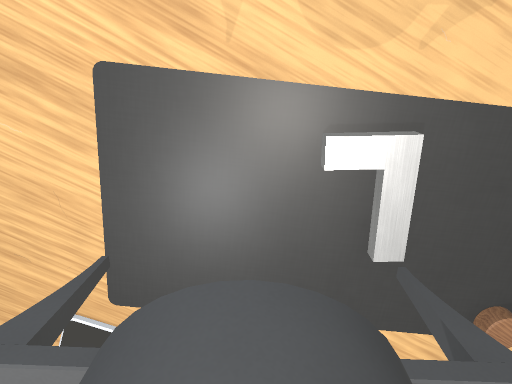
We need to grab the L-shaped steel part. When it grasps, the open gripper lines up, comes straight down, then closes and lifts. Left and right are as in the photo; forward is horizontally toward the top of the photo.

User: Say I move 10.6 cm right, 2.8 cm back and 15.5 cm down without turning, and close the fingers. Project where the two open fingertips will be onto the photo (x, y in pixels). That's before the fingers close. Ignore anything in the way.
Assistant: (319, 190) and (442, 195)

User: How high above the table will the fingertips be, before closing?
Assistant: 1.0 cm

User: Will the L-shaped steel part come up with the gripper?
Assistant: Yes
